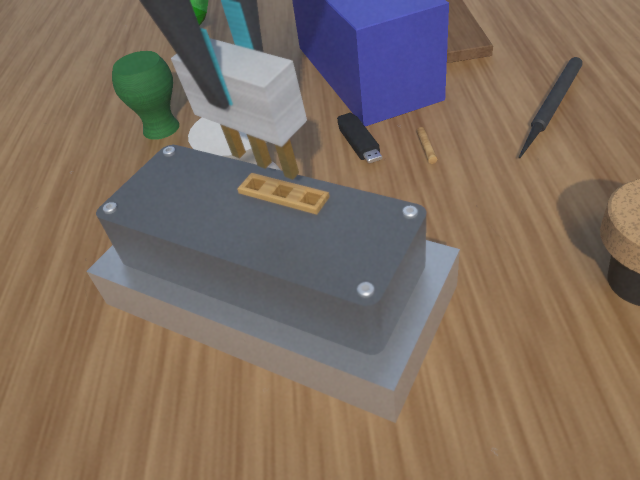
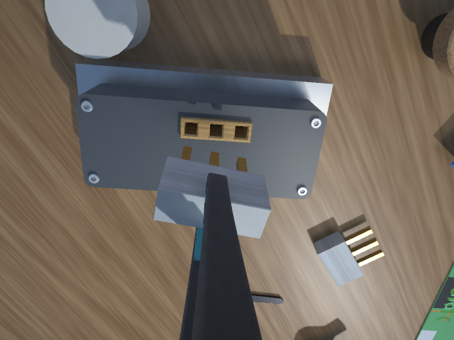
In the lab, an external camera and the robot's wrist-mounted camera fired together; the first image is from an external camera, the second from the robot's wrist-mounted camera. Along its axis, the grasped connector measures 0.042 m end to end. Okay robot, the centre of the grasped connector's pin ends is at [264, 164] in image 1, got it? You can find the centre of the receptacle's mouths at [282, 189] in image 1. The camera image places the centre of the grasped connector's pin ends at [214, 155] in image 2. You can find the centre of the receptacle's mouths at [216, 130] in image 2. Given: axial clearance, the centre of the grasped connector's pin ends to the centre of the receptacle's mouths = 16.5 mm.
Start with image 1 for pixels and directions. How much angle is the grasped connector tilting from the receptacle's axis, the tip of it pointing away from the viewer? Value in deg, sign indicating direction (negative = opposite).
4

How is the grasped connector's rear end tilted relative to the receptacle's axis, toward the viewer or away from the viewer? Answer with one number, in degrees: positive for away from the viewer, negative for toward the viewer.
-4

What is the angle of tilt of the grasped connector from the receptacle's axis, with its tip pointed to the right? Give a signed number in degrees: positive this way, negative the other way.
4

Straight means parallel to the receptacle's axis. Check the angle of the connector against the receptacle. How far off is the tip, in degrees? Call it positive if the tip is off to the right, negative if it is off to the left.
+4°

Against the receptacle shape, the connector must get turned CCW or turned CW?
CCW

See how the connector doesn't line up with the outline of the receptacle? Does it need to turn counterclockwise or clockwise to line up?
counterclockwise

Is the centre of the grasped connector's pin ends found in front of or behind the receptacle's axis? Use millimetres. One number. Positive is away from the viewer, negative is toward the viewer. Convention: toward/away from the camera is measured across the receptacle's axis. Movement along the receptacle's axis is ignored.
-4.5
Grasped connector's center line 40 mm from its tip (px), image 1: [231, 64]
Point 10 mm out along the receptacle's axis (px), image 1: [277, 168]
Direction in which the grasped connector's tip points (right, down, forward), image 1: [0.17, 0.63, 0.76]
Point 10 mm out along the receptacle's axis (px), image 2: [215, 137]
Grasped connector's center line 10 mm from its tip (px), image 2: [213, 167]
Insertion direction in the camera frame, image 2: [-0.03, -0.42, 0.91]
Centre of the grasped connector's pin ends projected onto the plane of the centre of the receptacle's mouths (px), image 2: [214, 142]
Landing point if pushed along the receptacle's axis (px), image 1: [273, 199]
